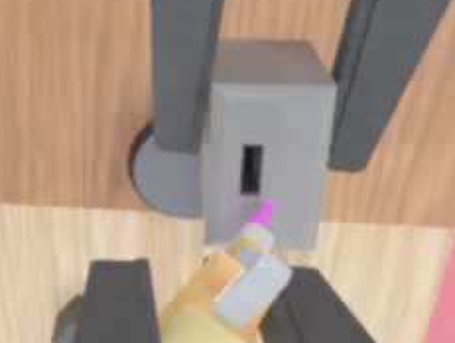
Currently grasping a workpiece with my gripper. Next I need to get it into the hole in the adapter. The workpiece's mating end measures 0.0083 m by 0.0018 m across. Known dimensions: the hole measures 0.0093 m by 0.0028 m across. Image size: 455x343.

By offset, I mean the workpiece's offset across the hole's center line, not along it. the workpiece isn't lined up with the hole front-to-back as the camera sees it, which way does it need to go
forward, toward the camera

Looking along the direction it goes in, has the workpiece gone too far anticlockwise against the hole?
No

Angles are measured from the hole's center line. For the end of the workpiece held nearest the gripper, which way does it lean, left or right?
left

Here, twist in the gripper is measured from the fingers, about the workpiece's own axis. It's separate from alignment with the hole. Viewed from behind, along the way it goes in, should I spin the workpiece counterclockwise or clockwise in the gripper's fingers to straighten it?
counterclockwise

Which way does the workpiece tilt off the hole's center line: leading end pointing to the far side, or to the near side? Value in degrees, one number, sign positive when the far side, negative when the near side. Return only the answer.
0

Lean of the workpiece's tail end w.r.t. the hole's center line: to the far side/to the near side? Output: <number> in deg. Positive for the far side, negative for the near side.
0

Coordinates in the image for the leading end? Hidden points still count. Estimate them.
[259, 215]

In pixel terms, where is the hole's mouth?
[251, 170]

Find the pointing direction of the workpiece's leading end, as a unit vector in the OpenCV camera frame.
[0.45, -0.45, 0.77]

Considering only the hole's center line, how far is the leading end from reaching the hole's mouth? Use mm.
1.8 mm

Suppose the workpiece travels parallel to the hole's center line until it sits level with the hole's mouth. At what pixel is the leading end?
[258, 210]

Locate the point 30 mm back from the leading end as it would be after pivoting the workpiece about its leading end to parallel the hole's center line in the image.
[275, 303]
